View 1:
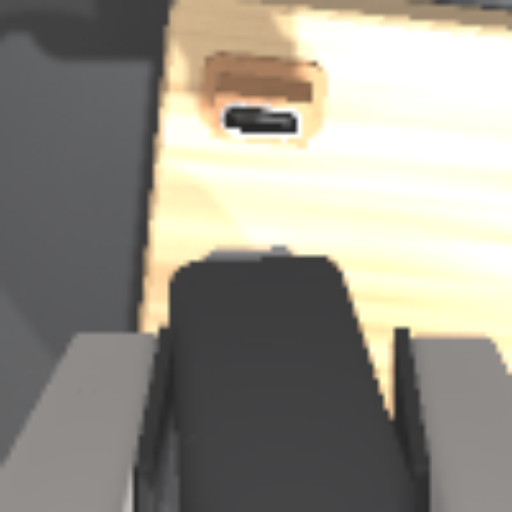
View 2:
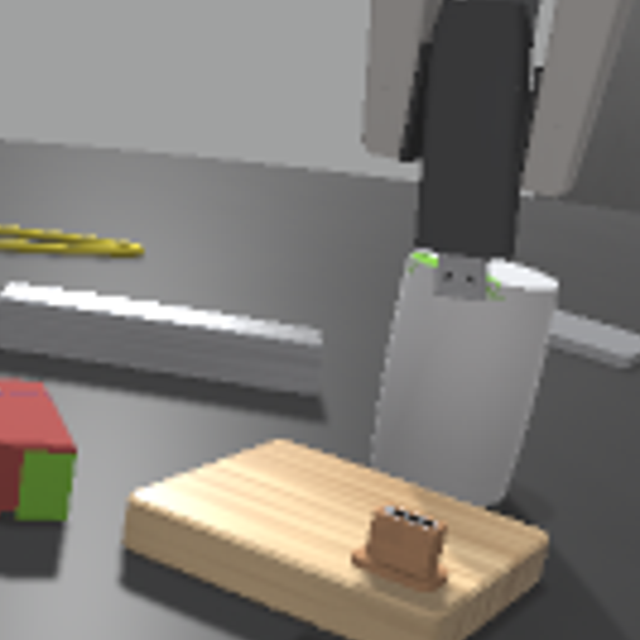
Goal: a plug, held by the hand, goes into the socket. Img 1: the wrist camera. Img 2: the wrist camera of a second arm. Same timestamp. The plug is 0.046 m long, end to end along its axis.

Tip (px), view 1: [249, 259]
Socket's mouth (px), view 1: [261, 121]
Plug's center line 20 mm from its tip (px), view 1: [271, 372]
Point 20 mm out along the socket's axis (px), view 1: [257, 189]
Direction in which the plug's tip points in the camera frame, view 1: [-0.12, -0.23, 0.97]
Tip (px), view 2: [459, 297]
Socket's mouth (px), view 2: [411, 517]
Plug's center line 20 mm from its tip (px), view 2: [471, 170]
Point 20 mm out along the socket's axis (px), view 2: [437, 401]
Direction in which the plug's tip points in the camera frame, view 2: [-0.05, 0.94, 0.35]
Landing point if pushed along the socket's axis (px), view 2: [411, 518]
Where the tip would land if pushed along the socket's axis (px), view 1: [259, 115]

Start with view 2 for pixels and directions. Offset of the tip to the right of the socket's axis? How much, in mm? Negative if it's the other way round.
0.1

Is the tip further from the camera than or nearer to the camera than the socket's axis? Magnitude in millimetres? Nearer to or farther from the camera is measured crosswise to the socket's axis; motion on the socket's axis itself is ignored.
Nearer, 0.7 mm

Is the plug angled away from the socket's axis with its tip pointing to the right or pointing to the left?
Right
